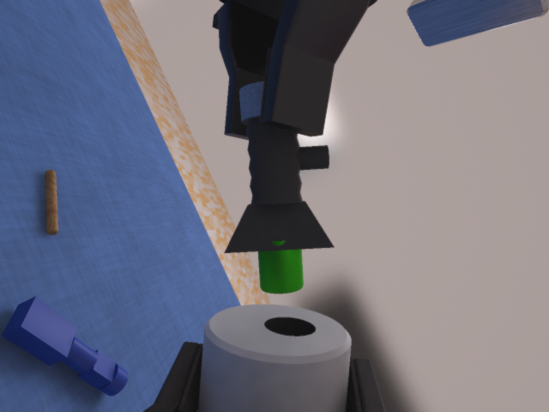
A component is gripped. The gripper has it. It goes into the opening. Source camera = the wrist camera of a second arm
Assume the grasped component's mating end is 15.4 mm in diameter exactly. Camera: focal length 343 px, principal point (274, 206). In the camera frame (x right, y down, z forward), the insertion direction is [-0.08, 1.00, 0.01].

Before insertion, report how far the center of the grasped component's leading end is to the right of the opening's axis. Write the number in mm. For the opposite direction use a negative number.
-3.9
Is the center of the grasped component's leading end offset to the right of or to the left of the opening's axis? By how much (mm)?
Left, 3.9 mm
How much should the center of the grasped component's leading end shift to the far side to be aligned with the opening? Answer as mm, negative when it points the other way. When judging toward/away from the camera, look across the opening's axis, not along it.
-4.5
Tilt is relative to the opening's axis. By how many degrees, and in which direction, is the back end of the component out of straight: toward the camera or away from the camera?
3°, toward the camera
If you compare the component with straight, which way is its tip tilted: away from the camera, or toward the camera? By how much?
Away from the camera, 3 degrees
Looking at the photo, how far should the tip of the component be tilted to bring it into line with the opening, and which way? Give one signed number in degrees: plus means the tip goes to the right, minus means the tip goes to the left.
-8°
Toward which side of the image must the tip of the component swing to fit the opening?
Left
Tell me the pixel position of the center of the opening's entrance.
(290, 325)
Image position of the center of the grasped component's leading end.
(281, 287)
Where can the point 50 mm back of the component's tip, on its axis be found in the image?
(273, 144)
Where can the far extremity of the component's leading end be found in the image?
(282, 281)
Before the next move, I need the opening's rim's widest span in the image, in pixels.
52 px
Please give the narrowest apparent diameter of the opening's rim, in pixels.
18 px
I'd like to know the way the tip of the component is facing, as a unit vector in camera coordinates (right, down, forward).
[0.06, 1.00, 0.05]
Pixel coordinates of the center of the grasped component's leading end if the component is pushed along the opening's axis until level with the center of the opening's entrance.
(279, 320)
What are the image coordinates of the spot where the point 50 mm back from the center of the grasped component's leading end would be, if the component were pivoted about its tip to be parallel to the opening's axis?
(293, 145)
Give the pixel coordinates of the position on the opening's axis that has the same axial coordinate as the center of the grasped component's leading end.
(292, 291)
